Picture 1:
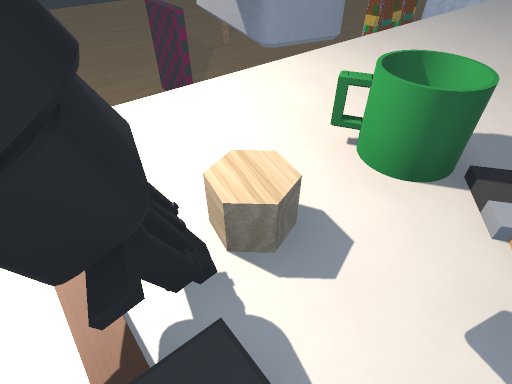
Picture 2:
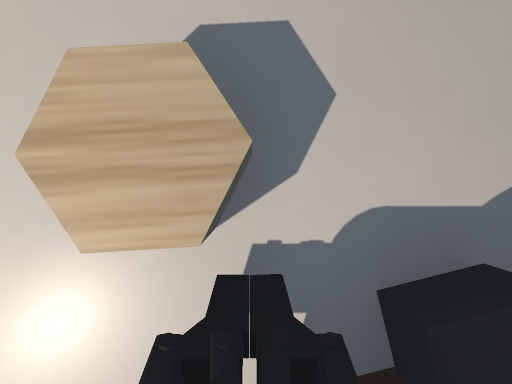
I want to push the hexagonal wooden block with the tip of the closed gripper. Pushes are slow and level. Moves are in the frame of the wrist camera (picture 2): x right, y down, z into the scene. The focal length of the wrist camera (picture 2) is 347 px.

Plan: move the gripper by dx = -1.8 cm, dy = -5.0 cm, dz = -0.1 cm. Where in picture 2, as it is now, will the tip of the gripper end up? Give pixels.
[197, 146]

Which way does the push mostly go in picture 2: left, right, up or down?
up

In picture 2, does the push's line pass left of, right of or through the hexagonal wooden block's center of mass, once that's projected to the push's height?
Right of it

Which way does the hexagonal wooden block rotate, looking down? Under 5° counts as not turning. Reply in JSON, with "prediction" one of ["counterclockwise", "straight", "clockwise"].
{"prediction": "counterclockwise"}

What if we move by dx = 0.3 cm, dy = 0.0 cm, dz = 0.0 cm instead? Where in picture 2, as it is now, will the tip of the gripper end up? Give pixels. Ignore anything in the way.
[258, 287]

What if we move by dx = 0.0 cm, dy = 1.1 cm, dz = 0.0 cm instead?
[249, 319]

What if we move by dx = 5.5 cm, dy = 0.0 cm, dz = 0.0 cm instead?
[403, 287]

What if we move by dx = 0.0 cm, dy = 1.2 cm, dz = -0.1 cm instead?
[249, 322]
